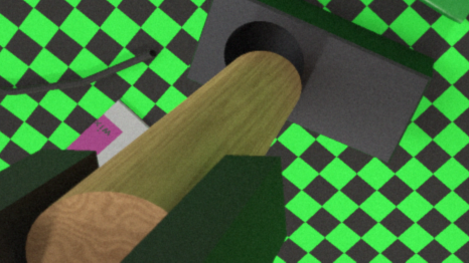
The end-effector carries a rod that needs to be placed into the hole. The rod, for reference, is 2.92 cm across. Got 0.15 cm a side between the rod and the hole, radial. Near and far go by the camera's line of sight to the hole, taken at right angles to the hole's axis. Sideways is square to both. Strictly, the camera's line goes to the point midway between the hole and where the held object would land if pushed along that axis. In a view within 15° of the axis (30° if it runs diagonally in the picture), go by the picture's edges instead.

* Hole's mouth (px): (264, 59)
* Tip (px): (263, 85)
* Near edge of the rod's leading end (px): (291, 63)
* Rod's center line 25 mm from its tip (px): (235, 117)
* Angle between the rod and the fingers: 7°
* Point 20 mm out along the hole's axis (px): (236, 79)
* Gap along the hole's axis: 3 mm
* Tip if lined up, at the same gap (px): (260, 62)
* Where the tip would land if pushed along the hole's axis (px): (266, 82)
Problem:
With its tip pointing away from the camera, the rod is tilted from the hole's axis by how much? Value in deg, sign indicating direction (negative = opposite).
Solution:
5
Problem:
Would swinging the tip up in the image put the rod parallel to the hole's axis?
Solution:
No
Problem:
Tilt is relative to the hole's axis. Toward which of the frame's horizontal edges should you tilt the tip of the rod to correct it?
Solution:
Toward the bottom edge
